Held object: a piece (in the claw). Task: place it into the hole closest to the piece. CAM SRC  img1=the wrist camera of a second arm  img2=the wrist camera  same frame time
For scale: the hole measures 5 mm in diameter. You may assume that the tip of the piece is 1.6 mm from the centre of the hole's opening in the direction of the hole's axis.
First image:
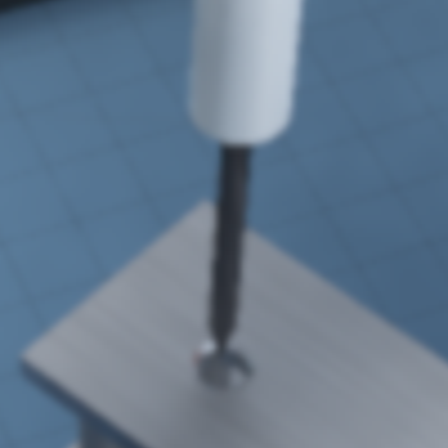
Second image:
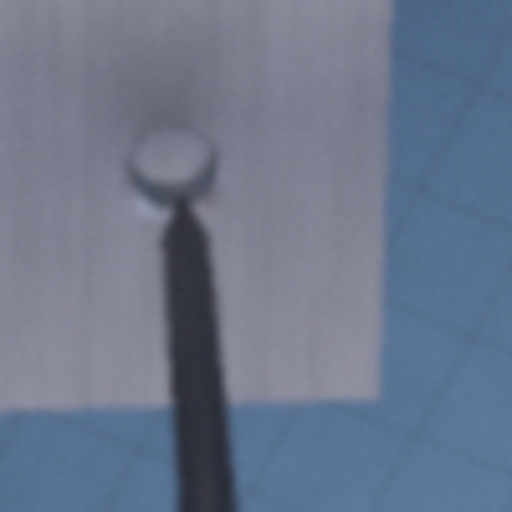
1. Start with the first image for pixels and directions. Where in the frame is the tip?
(219, 353)
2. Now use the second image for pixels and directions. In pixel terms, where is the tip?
(181, 197)
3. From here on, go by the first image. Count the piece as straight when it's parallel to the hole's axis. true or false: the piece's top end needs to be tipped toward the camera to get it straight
true
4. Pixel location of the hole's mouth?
(223, 365)
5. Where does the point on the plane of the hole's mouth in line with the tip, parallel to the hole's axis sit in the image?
(219, 364)
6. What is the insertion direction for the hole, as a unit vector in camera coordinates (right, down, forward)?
[-0.02, 0.59, 0.81]
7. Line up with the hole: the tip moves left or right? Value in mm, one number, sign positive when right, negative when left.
0.4
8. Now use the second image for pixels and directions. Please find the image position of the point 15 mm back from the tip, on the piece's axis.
(196, 374)
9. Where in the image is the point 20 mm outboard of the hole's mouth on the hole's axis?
(212, 412)
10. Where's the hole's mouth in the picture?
(175, 175)
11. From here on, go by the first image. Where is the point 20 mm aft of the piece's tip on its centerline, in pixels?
(231, 204)
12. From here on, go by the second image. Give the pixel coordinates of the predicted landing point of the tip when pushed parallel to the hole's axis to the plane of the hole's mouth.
(179, 180)
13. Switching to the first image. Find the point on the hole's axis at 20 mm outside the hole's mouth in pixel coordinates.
(230, 223)
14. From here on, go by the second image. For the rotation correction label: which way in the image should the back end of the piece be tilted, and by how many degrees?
Right, 2°
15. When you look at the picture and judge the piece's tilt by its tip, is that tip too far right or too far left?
The tip is too far right.
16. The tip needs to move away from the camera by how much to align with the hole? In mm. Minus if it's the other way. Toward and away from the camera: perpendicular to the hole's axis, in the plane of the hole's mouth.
-0.3
